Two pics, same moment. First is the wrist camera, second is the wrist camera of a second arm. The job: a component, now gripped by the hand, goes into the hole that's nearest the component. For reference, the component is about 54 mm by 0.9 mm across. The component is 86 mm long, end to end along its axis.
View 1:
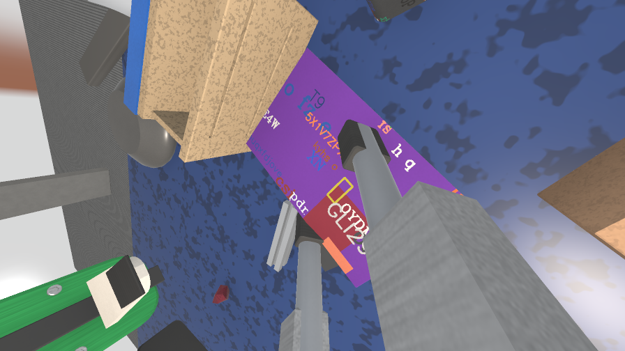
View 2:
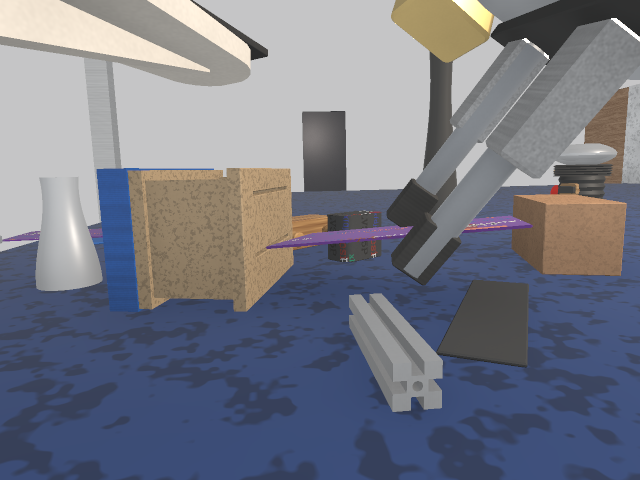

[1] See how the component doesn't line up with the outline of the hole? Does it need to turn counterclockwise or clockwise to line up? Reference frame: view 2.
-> counterclockwise
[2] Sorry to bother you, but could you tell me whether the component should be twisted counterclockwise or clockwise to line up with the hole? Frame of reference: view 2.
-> Counterclockwise
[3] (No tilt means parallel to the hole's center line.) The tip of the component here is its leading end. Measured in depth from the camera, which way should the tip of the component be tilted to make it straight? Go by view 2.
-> Toward the camera
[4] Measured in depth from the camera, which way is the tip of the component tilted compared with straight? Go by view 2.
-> Away from the camera
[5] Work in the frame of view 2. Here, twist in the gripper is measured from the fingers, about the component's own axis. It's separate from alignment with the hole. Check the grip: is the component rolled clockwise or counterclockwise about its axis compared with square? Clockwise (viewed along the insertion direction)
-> Clockwise
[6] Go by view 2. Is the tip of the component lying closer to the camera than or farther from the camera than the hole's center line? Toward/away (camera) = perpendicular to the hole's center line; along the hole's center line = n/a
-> Closer
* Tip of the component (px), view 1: [273, 101]
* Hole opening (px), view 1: [266, 88]
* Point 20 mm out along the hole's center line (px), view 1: [296, 111]
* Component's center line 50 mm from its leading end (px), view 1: [343, 180]
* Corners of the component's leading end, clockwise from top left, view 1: [304, 50], [306, 51], [248, 141], [247, 141]
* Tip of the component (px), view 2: [292, 240]
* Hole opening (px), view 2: [274, 243]
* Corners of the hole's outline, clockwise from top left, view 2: [256, 253], [288, 233], [288, 236], [256, 257]
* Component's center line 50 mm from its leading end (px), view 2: [416, 229]
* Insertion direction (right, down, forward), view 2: [-0.99, 0.00, 0.15]
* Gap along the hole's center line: 8 mm
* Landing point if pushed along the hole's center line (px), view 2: [273, 240]
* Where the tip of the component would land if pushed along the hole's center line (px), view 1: [261, 92]
